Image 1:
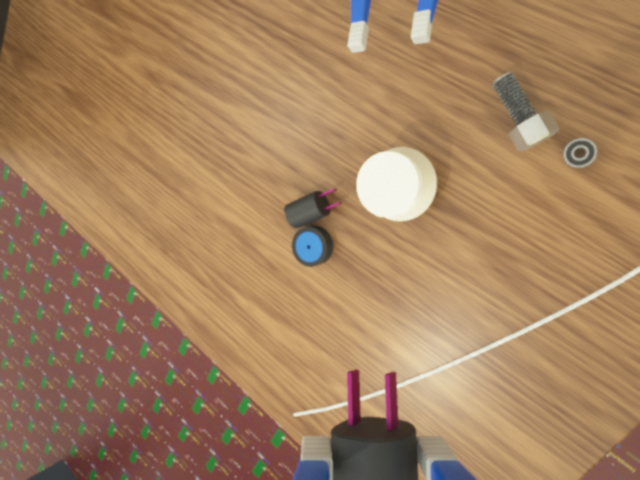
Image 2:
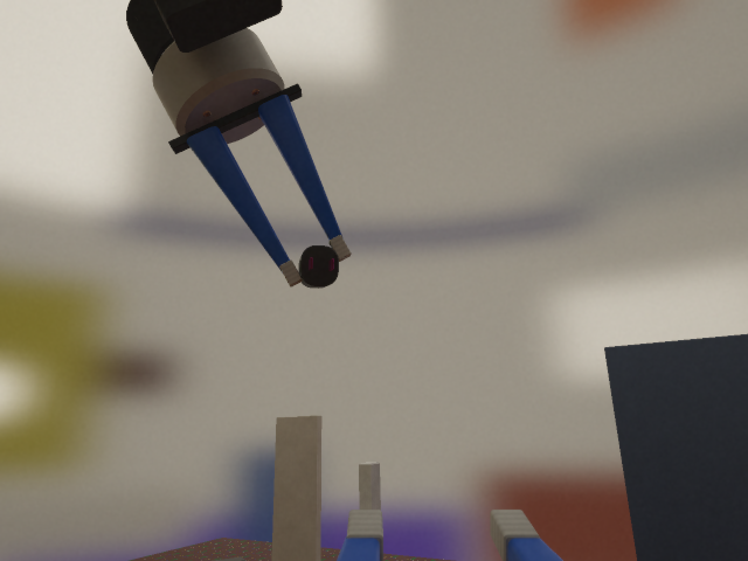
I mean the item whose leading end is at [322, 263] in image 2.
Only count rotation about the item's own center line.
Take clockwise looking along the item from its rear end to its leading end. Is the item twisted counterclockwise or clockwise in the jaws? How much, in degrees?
Counterclockwise, 30°
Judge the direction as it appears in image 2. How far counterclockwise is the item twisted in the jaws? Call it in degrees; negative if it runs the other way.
-30
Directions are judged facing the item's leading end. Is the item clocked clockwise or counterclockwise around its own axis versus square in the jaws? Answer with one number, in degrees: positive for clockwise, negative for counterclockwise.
30
